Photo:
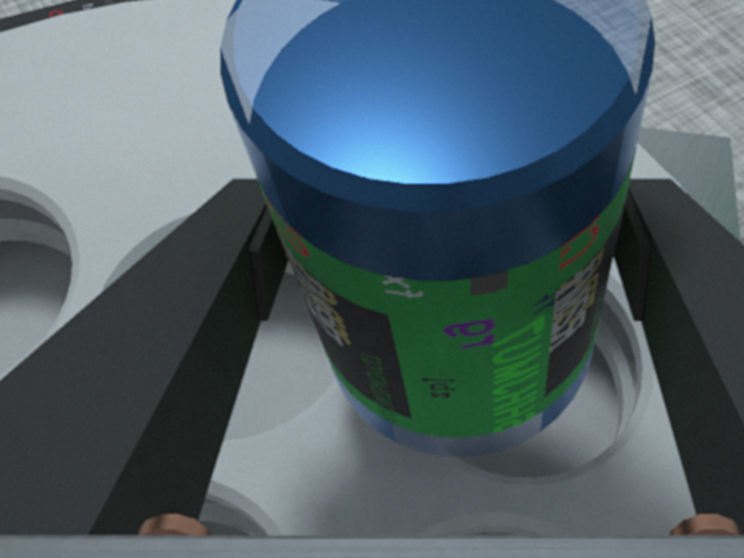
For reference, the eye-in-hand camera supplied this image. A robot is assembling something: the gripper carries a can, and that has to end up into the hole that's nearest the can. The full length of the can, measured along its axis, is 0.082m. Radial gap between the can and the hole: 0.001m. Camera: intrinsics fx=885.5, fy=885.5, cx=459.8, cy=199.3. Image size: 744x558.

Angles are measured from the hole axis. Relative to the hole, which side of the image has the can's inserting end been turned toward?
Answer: Right
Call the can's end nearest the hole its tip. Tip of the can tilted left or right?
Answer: Right
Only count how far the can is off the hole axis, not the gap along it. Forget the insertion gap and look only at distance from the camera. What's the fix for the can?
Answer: Move it away from the camera.
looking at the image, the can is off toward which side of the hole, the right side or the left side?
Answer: the left side
